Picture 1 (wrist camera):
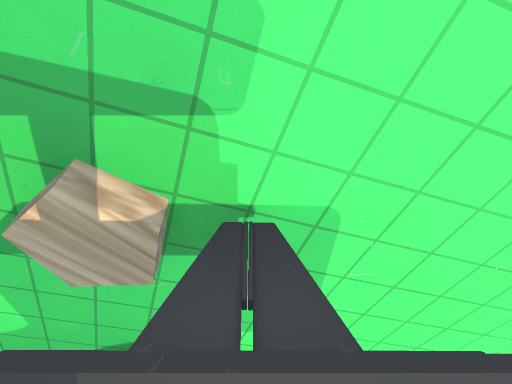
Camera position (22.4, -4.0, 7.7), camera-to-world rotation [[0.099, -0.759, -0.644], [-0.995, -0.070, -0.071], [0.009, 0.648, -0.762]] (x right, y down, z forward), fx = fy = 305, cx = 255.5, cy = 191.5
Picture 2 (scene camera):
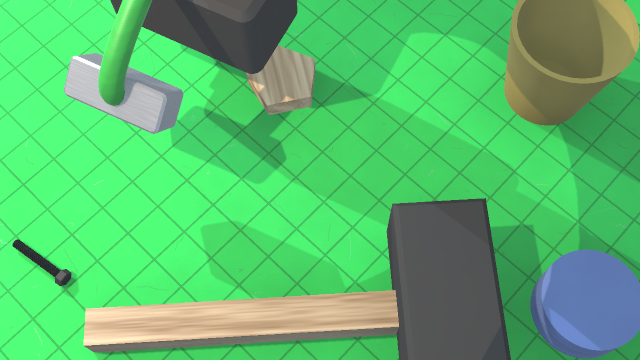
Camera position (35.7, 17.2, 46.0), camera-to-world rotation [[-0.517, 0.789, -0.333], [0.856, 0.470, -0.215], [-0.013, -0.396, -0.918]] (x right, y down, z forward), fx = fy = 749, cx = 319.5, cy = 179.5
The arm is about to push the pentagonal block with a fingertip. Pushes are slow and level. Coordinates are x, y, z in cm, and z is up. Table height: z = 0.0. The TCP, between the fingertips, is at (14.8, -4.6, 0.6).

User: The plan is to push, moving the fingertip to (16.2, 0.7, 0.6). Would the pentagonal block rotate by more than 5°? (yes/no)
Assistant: yes

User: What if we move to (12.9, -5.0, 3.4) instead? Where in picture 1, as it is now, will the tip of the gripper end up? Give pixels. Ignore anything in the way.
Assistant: (256, 334)

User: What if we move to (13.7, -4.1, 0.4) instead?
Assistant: (232, 242)

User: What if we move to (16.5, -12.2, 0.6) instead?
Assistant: (488, 206)
